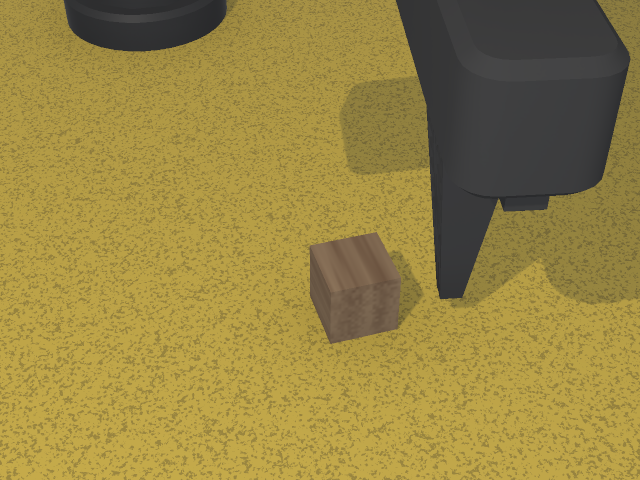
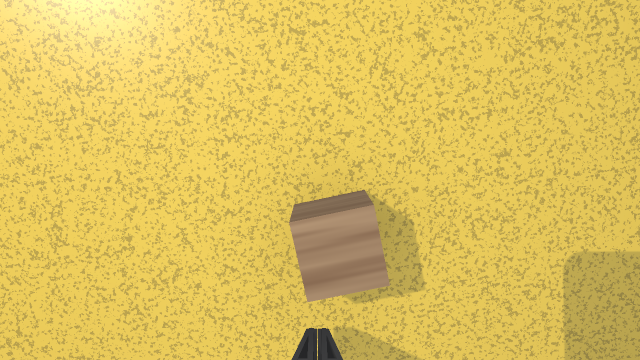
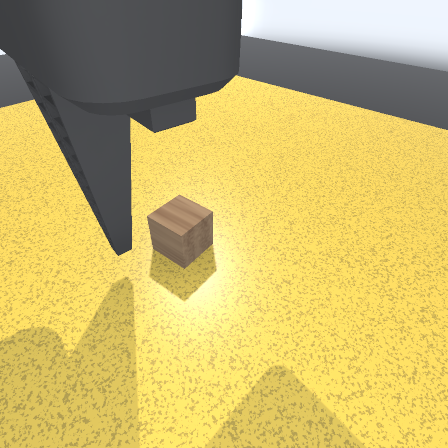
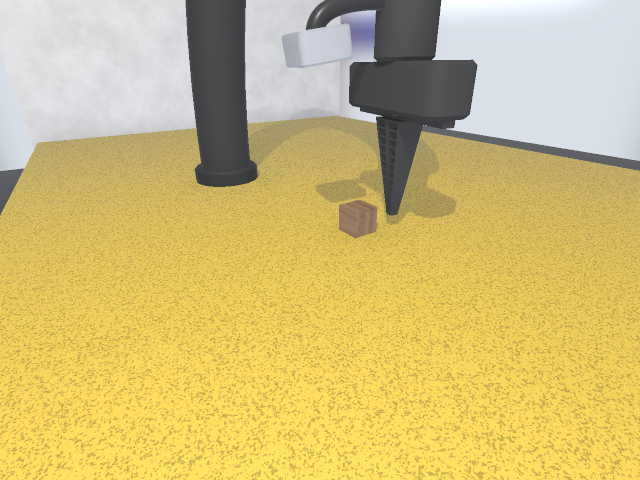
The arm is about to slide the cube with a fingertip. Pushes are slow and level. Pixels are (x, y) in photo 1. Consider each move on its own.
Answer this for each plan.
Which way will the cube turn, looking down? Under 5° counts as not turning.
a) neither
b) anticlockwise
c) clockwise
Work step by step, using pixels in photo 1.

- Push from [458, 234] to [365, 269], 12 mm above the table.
Center of mass: [353, 287]
Looking along the push, its line passes 8 mm right of the center of mass.
Pushing on the right turns it counterclockwise.
Answer: b

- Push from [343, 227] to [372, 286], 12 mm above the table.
Center of mass: [353, 287]
Looking along the push, its line passes 8 mm left of the center of mass.
Pushing on the left turns it clockwise.
Answer: c

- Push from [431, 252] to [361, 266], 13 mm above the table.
Center of mass: [353, 287]
Looking along the push, its line passes 10 mm right of the center of mass.
Pushing on the right turns it counterclockwise.
Answer: b

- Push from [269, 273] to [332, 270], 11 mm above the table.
Center of mass: [353, 287]
Looking along the push, its line passes 12 mm left of the center of mass.
Pushing on the left turns it clockwise.
Answer: c

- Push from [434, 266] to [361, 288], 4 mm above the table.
Center of mass: [353, 287]
Looking along the push, its line passes 7 mm right of the center of mass.
Pushing on the right turns it counterclockwise.
Answer: b

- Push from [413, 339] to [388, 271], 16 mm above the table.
Center of mass: [353, 287]
Looking along the push, its line passes 14 mm right of the center of mass.
Pushing on the right turns it counterclockwise.
Answer: b
